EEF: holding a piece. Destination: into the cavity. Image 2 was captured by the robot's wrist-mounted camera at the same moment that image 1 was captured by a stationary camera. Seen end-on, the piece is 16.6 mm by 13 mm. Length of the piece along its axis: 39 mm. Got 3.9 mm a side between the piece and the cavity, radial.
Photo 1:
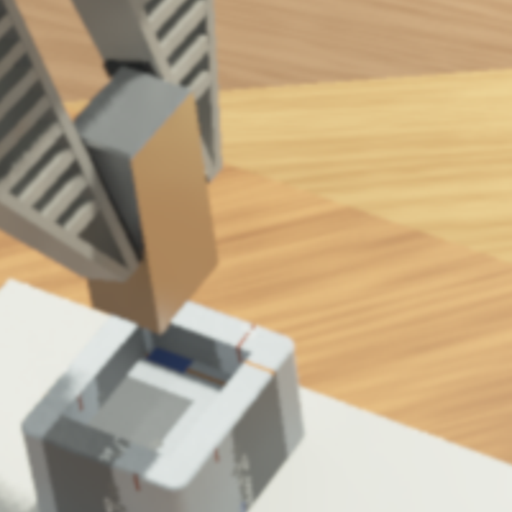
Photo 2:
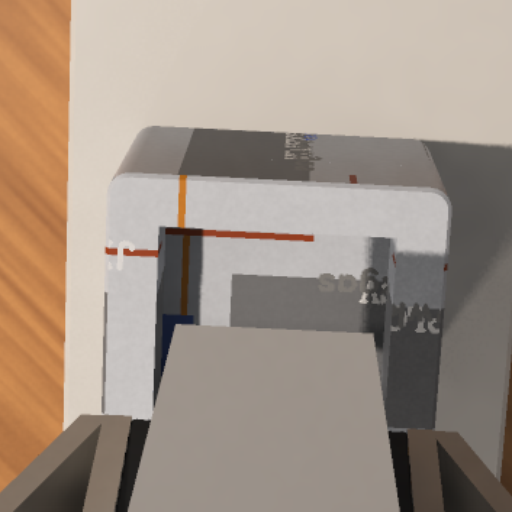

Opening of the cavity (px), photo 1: [158, 383]
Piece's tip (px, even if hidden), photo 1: [156, 288]
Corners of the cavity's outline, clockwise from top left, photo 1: [147, 313], [253, 352], [169, 456], [61, 415]
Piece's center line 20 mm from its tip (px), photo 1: [141, 199]
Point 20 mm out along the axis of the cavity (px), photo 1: [143, 299]
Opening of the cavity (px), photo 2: [273, 327]
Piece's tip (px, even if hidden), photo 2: [271, 397]
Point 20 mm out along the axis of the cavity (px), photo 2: [268, 411]
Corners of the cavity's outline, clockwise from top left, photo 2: [158, 226], [397, 238], [384, 426], [152, 415]
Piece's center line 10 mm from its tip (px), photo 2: [268, 452]
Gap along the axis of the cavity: 24 mm
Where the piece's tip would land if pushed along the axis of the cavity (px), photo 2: [276, 299]
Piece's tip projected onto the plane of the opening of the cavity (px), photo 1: [173, 389]

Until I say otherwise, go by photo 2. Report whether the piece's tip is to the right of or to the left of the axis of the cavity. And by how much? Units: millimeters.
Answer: 0 mm

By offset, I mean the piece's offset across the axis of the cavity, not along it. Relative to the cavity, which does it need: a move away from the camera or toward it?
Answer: away
